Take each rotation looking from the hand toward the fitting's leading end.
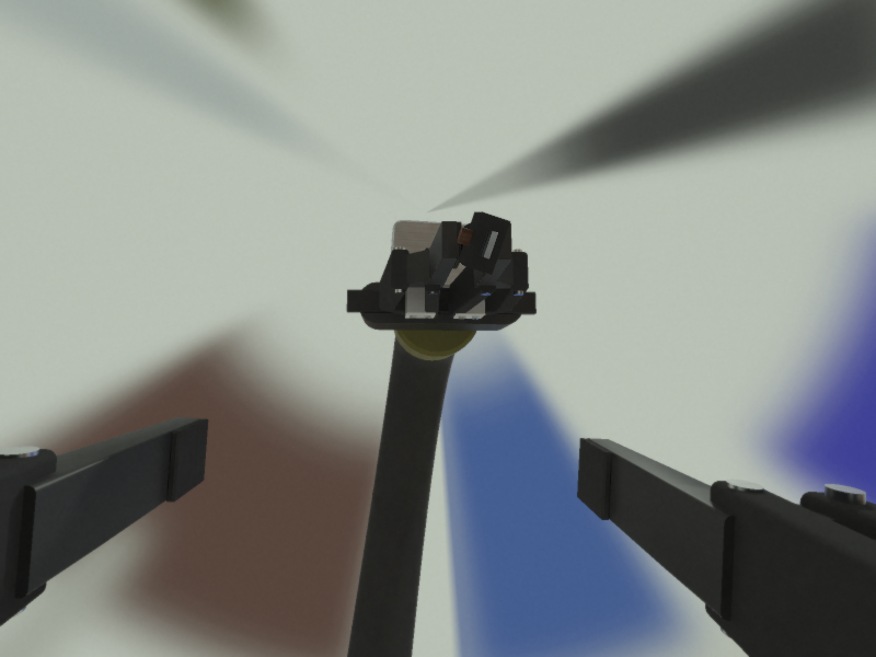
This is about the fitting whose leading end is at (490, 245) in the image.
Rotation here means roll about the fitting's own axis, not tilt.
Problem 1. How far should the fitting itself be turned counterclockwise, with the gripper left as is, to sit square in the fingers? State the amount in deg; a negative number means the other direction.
-16.4
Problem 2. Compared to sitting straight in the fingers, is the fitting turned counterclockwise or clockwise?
Counterclockwise
